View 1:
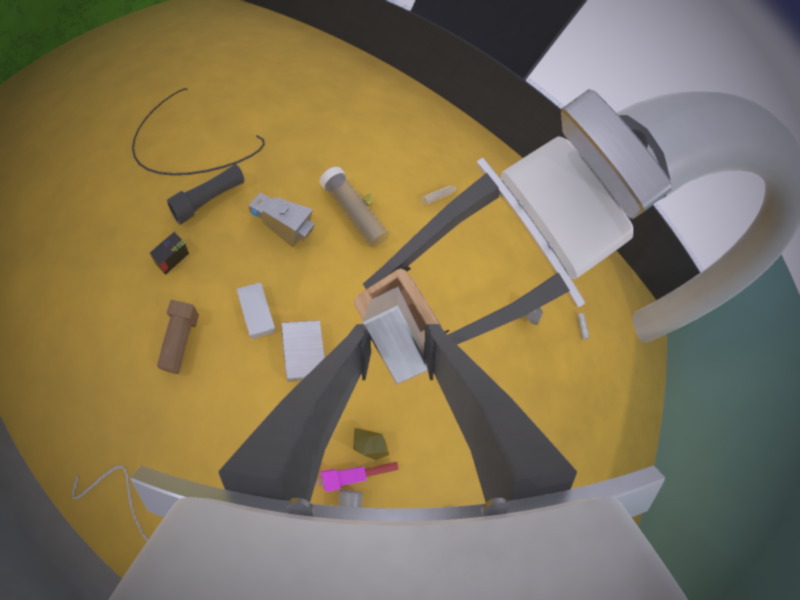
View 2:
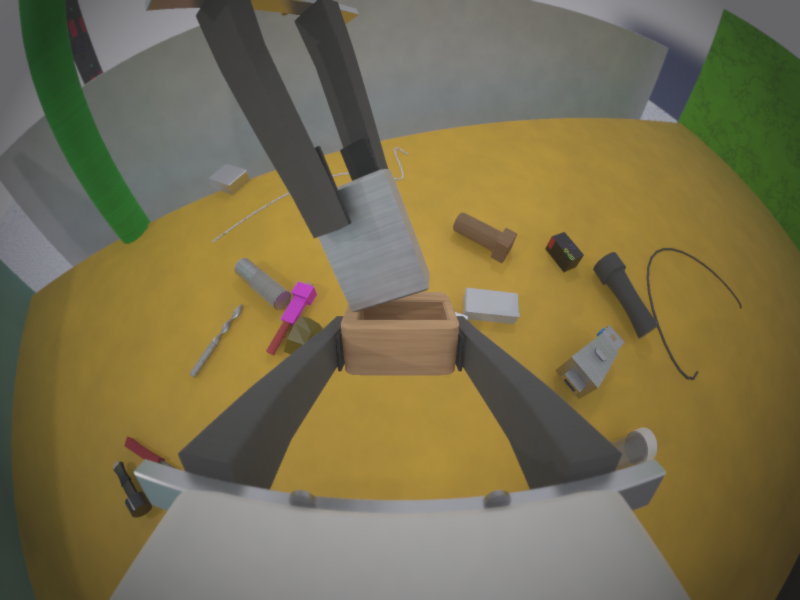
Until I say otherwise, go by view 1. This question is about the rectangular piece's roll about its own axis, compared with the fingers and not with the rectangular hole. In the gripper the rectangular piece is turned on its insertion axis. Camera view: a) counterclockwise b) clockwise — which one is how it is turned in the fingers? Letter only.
a

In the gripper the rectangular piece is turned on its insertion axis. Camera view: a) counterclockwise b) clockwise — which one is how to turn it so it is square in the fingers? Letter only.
b

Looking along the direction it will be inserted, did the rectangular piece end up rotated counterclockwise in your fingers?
Yes

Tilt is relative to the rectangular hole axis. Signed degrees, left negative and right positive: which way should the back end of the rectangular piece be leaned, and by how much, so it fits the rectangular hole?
-11°

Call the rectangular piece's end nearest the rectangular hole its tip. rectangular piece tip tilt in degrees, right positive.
-11

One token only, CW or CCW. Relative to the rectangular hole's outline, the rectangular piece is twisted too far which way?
CW

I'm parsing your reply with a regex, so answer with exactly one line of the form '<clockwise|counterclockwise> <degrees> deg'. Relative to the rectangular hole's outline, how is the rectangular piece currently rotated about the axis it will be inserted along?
clockwise 7 deg

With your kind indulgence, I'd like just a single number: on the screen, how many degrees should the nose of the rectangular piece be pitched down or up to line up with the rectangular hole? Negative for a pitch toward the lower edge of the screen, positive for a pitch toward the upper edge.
-18°

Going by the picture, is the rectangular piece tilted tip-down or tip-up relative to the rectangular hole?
tip-up

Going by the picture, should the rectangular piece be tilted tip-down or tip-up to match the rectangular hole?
tip-down

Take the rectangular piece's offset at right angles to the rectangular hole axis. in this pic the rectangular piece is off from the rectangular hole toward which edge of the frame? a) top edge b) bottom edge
b
